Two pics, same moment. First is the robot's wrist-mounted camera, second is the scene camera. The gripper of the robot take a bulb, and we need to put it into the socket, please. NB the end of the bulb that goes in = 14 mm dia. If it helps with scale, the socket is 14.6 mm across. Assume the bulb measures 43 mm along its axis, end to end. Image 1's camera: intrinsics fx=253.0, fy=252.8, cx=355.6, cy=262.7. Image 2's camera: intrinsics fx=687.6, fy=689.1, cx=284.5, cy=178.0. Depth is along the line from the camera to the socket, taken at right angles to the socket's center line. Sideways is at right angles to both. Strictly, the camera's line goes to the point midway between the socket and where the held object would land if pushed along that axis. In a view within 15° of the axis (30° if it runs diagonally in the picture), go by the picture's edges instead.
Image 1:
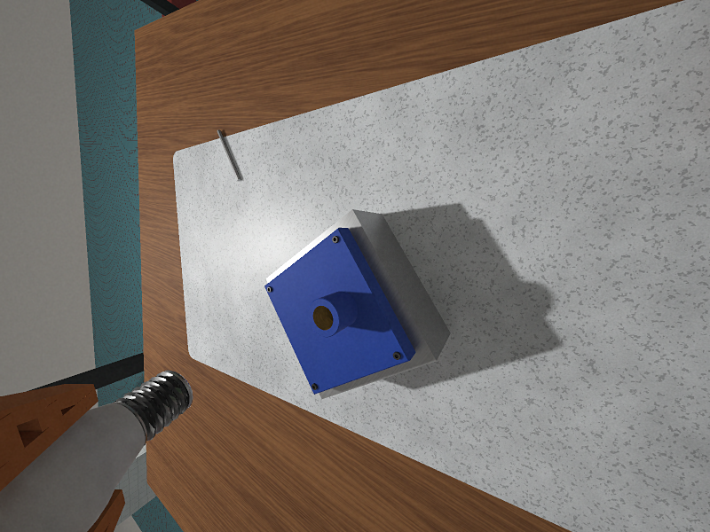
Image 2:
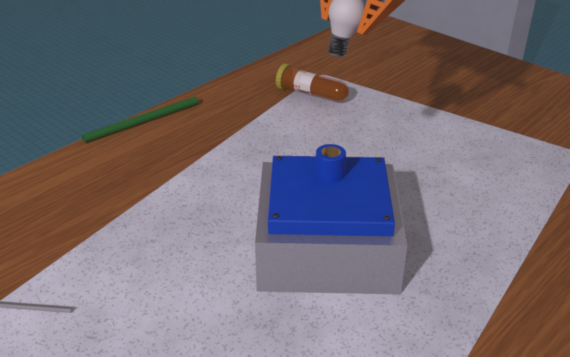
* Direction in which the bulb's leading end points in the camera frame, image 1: [0.27, -0.21, 0.94]
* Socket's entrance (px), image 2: [331, 151]
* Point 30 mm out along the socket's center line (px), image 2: [332, 117]
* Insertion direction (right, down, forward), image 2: [0.00, 0.81, 0.58]

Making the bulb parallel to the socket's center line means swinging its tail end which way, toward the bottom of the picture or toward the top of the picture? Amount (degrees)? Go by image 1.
Up, 12°

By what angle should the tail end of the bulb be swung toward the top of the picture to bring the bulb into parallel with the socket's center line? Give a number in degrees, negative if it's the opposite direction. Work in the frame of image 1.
12
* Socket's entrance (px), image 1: [322, 317]

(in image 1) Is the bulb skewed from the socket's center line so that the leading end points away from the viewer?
Yes

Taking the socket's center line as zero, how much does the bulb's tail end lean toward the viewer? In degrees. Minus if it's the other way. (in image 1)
9
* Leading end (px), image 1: [176, 389]
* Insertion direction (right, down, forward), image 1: [0.50, -0.10, 0.86]
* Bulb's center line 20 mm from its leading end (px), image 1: [94, 449]
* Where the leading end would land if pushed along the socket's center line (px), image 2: [331, 148]
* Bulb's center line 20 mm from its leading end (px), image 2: [343, 26]
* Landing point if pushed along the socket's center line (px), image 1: [329, 315]
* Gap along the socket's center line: 0.079 m

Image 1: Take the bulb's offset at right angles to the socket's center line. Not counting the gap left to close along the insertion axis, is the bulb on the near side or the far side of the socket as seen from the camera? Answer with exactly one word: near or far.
near

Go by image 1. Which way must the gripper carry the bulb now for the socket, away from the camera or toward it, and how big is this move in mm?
Away from the camera, 5 mm.
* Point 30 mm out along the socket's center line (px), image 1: [284, 336]
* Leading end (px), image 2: [336, 53]

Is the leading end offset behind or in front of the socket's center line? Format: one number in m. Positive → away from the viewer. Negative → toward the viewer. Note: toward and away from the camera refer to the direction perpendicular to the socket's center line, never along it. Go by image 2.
0.005
